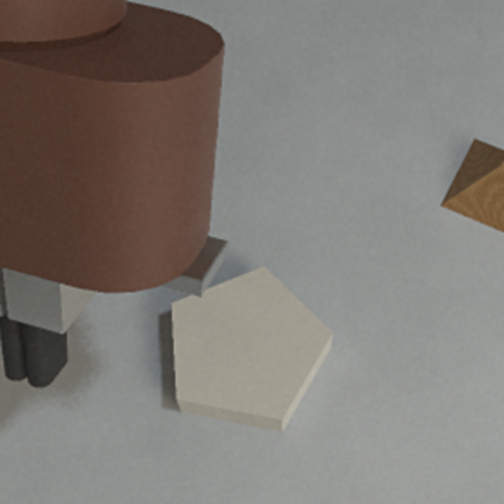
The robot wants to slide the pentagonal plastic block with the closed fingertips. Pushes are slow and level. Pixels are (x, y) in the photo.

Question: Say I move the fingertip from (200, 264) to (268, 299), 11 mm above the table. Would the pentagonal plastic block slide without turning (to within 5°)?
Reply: No.
